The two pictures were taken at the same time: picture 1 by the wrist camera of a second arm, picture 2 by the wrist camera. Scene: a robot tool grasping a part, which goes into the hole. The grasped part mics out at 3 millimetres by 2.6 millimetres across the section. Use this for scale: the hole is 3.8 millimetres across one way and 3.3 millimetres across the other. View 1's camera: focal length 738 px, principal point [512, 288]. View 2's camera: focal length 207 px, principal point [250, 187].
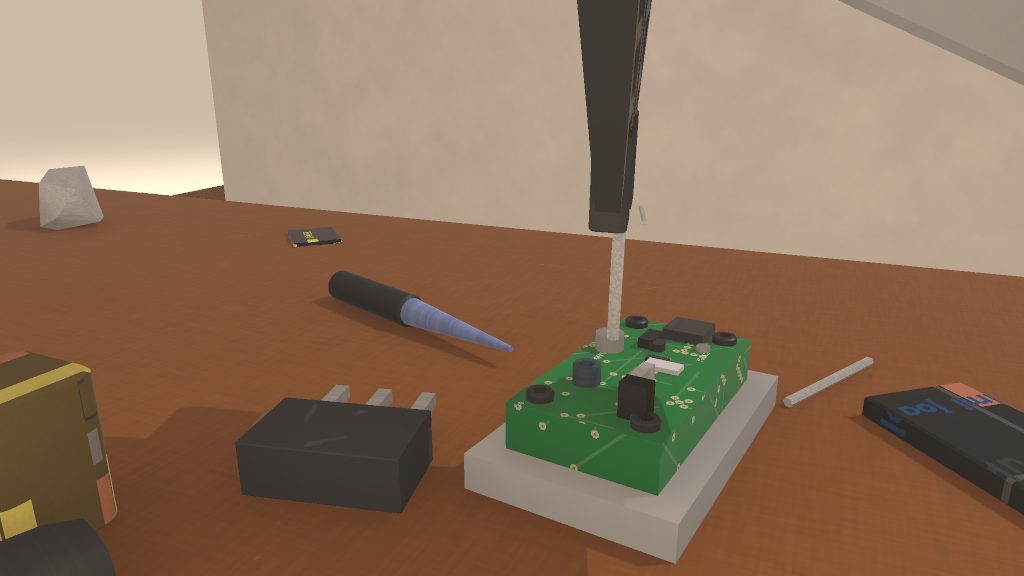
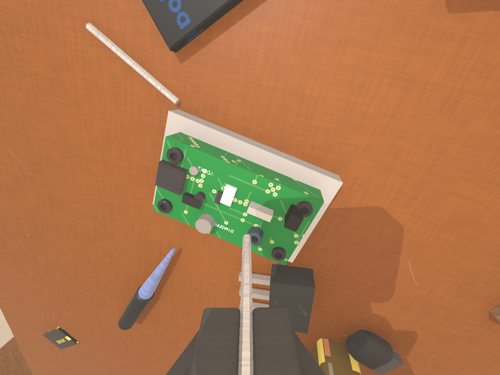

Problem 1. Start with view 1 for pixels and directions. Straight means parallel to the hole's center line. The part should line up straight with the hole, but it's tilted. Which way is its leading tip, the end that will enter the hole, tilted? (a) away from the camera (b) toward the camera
a

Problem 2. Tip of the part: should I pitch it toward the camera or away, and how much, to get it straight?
Toward, 11°

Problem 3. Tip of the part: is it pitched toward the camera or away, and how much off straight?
Away, 11°

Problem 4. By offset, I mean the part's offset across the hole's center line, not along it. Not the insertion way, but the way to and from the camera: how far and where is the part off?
1 mm too far from the camera

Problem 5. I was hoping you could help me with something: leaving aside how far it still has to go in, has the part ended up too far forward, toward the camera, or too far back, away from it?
back

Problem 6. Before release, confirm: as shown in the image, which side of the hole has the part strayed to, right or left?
Right

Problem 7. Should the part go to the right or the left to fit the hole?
It should go to the left.

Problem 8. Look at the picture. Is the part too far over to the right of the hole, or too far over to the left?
right
